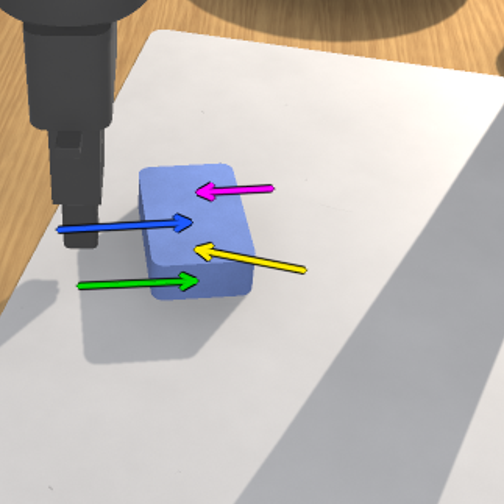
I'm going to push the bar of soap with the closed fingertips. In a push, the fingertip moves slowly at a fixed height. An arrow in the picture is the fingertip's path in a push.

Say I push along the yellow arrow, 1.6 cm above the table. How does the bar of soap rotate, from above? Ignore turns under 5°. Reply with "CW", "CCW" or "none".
CW
